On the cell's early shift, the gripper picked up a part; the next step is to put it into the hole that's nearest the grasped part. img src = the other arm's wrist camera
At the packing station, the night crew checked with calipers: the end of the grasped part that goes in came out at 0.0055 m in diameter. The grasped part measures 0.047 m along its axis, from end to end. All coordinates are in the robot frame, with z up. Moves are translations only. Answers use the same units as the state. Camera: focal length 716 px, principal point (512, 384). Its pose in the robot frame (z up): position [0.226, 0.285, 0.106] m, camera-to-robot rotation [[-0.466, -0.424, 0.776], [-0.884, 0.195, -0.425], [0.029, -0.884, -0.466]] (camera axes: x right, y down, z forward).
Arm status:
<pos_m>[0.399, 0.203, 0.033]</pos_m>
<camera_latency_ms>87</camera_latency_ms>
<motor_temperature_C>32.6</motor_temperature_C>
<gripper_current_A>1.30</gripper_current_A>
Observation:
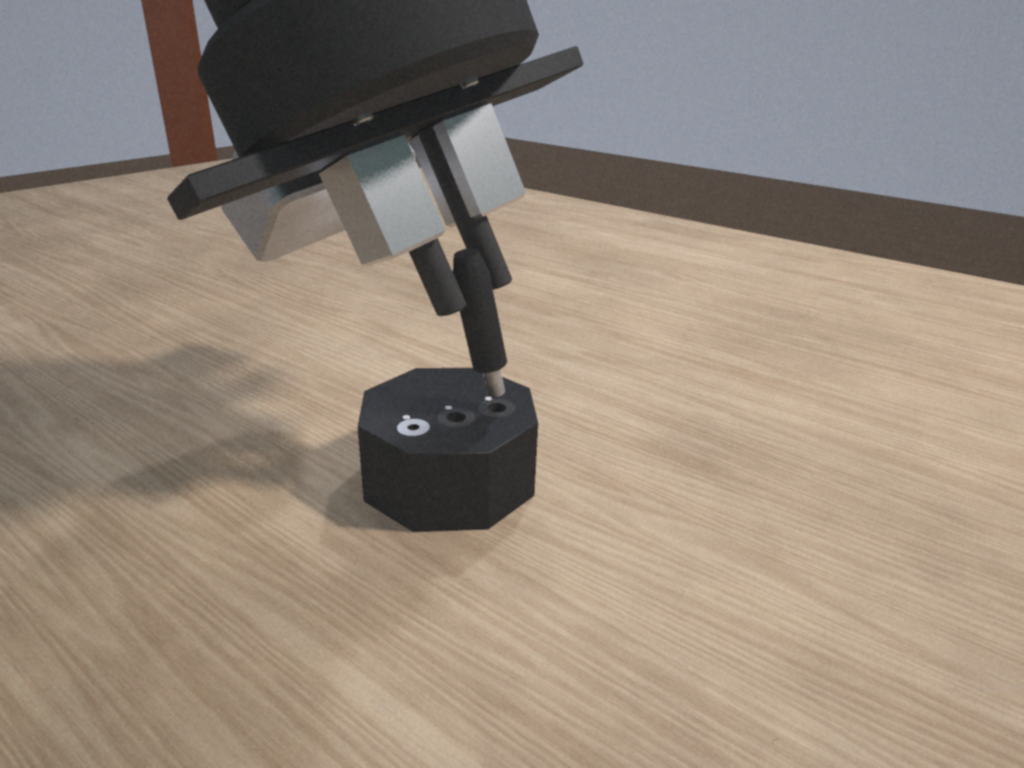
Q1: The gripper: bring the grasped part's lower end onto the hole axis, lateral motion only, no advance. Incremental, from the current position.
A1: [0.001, 0.000, 0.000]

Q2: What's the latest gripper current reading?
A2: 1.30 A
